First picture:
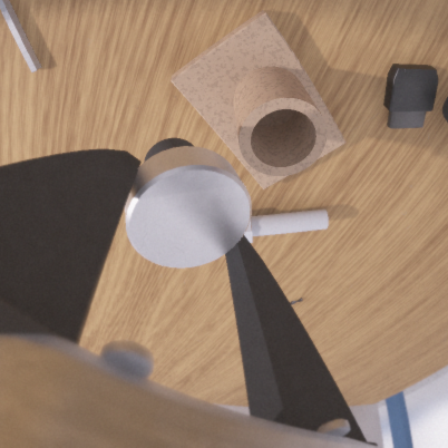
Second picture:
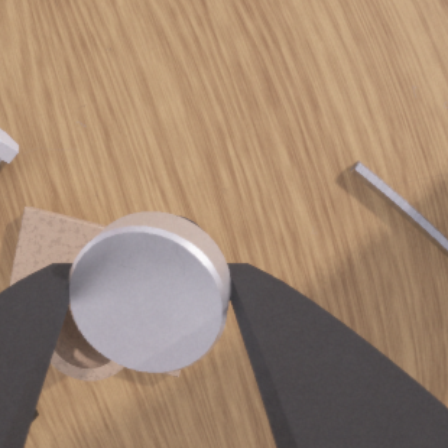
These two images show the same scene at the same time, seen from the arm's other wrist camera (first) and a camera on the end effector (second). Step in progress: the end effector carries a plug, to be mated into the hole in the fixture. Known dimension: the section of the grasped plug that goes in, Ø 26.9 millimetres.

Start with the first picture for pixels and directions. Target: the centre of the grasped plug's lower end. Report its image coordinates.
[172, 164]
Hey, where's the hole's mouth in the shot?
[283, 139]
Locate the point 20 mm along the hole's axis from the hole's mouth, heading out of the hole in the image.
[293, 168]
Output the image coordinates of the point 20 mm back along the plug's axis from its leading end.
[181, 191]
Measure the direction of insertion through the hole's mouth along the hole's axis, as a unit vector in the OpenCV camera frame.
[0.07, -0.61, 0.79]
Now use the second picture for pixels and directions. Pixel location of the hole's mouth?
[84, 332]
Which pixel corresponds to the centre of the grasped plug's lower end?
[174, 250]
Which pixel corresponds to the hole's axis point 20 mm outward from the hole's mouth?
[67, 351]
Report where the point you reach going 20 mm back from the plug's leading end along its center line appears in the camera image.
[159, 276]
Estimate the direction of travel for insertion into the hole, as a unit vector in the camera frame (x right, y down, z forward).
[0.12, -0.10, 0.99]
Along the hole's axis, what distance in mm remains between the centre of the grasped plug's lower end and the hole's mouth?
12.5 mm
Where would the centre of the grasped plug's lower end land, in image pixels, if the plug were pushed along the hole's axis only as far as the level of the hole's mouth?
[176, 246]
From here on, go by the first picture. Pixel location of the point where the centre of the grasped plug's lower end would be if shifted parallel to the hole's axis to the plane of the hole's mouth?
[175, 146]
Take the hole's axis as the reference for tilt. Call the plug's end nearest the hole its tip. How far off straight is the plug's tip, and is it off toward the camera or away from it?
4.9°, away from the camera
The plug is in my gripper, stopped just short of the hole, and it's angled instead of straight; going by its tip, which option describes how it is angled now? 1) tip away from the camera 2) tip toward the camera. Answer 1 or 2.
1
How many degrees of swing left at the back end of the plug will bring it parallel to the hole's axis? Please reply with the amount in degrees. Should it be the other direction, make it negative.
15.2
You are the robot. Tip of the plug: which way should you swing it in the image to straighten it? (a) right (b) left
a
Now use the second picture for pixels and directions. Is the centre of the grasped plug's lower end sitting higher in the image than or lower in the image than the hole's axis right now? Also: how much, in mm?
31.3 mm higher
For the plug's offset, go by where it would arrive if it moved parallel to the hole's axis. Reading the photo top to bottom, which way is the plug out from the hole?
Toward the top
